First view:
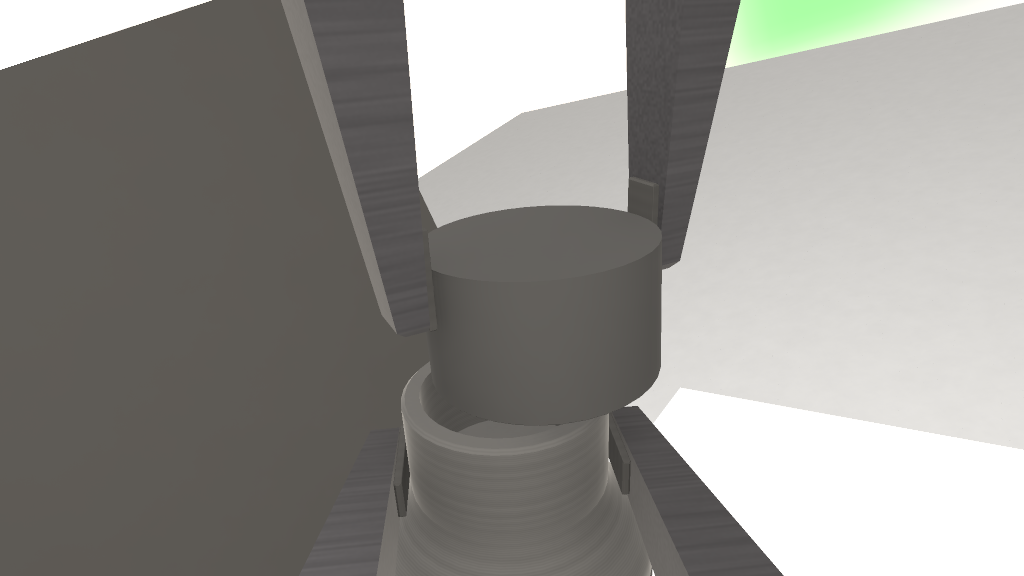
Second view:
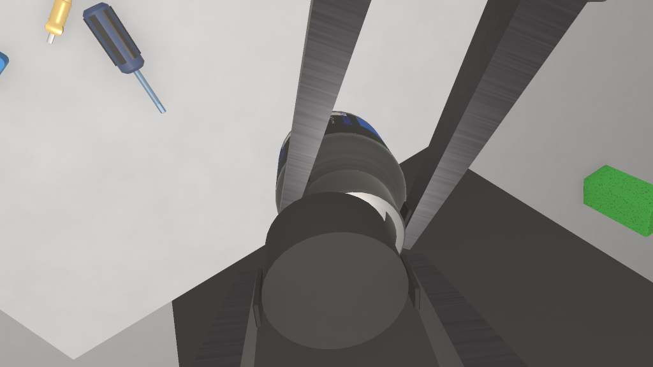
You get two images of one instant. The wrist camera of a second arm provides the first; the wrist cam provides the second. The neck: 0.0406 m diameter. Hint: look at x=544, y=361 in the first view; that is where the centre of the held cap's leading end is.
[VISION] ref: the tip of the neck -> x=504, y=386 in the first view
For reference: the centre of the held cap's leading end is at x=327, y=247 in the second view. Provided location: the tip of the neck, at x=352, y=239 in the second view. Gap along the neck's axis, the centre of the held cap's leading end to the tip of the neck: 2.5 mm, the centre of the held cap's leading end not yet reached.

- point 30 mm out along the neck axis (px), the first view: x=496, y=241
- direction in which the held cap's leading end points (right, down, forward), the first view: [0.08, 0.93, 0.37]
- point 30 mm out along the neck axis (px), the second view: x=365, y=291
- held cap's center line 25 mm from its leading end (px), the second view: x=335, y=292
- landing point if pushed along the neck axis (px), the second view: x=327, y=243
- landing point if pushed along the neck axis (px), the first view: x=545, y=372
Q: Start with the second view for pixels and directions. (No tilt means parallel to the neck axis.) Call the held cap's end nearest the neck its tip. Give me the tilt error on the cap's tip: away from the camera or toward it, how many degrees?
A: Toward the camera, 2°
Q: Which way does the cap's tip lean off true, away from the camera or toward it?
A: Toward
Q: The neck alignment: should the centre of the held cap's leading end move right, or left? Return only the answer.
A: right
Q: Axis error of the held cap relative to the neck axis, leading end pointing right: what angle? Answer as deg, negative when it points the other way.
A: -1
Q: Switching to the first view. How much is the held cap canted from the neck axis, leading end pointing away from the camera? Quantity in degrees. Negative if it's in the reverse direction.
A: -2
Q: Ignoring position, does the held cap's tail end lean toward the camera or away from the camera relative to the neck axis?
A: away
